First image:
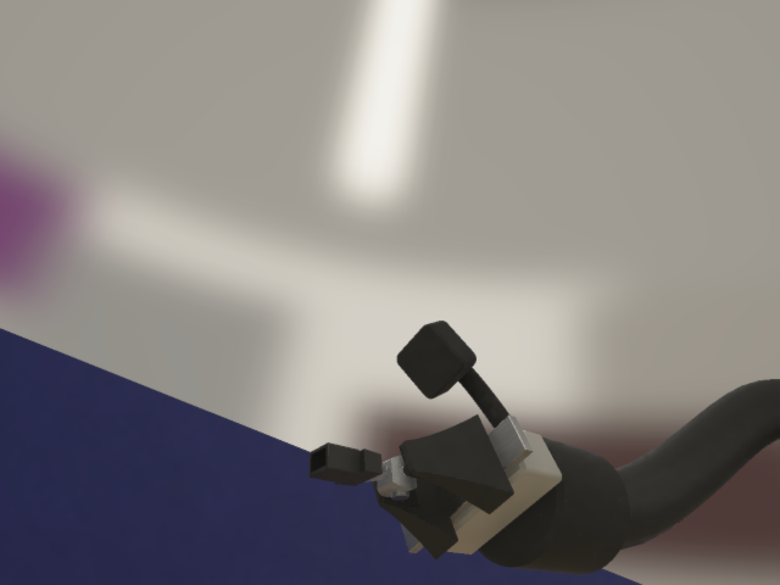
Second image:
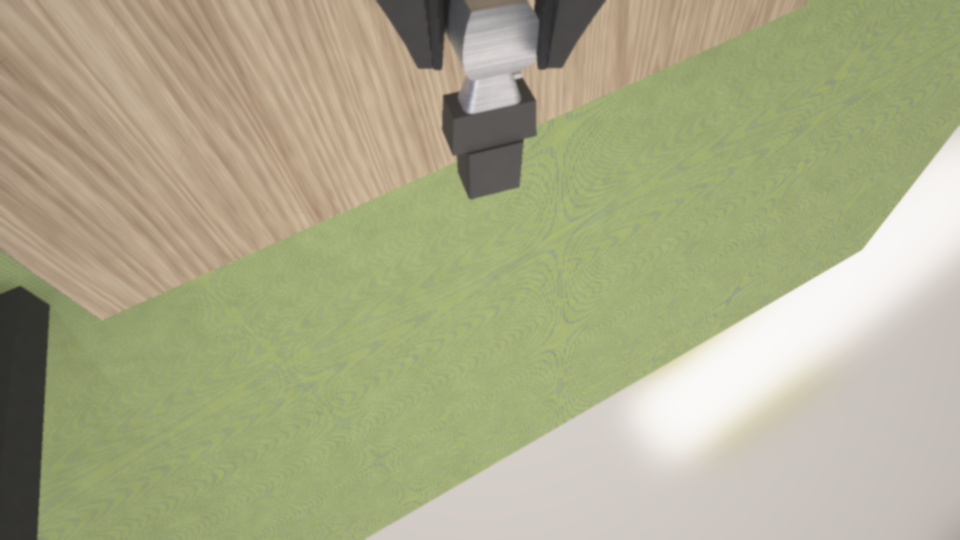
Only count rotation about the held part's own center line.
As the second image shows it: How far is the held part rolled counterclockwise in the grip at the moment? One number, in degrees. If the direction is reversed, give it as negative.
18
